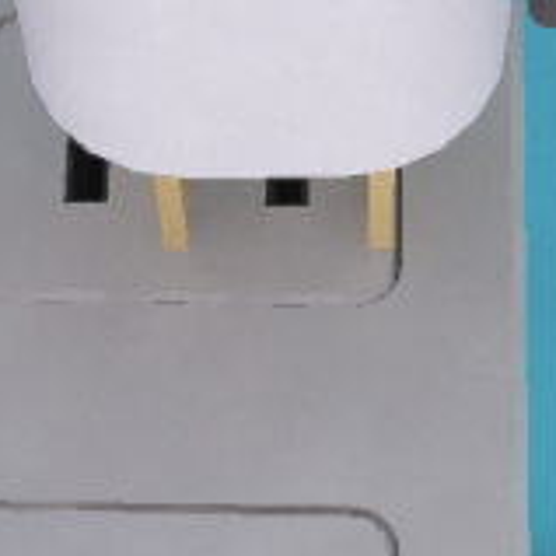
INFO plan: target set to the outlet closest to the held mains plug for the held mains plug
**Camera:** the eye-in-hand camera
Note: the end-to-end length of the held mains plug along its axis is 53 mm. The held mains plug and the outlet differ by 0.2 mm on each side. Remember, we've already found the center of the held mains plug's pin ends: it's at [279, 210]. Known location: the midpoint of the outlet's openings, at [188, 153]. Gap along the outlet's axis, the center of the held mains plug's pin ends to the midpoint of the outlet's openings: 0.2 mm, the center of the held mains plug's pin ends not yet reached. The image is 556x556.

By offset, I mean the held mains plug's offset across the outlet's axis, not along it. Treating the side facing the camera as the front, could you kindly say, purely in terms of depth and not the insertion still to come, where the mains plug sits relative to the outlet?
In front of it
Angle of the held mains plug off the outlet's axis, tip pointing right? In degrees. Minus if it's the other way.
+1
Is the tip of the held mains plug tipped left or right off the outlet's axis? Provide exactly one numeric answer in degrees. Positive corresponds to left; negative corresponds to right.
-1
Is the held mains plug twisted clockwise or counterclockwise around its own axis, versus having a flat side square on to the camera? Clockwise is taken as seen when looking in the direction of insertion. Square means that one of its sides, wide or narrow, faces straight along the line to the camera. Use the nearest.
Clockwise
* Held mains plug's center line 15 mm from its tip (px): [269, 42]
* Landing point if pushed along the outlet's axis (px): [279, 212]
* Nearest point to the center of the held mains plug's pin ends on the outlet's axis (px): [187, 151]
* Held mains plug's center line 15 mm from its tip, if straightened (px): [273, 42]
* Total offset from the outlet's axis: 7 mm
